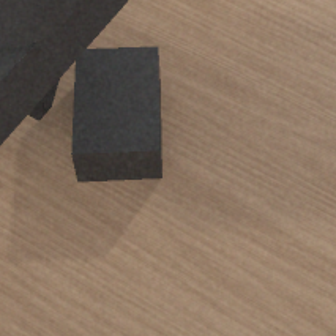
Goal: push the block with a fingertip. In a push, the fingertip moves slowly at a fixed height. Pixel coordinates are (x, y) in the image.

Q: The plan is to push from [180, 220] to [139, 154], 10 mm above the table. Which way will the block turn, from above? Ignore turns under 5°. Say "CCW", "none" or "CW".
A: none
